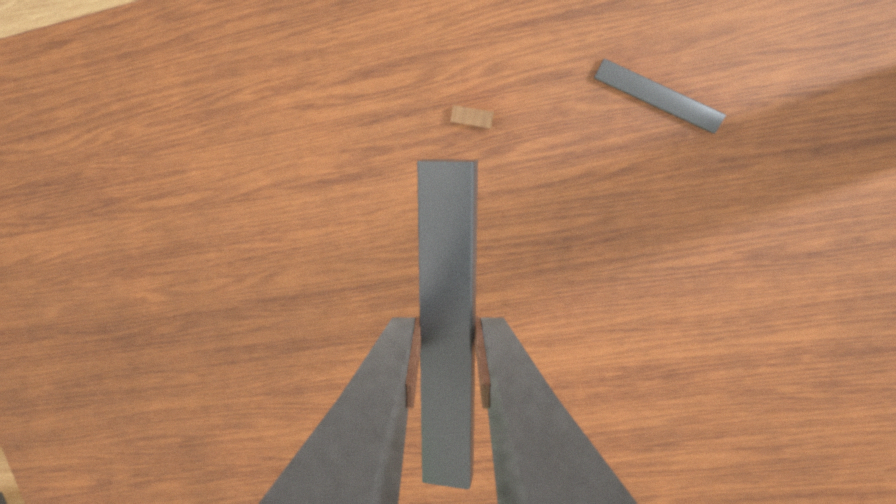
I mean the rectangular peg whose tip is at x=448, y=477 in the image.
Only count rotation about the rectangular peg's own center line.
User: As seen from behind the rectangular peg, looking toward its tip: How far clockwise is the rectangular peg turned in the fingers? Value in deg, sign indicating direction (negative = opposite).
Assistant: 12

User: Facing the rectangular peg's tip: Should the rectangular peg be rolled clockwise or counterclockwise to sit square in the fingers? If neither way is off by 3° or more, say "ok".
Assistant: Clockwise

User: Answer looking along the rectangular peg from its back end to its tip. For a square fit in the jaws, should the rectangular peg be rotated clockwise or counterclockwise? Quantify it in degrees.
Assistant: Counterclockwise, 12°

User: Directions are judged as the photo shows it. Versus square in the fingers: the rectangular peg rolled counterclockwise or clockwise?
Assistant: Clockwise
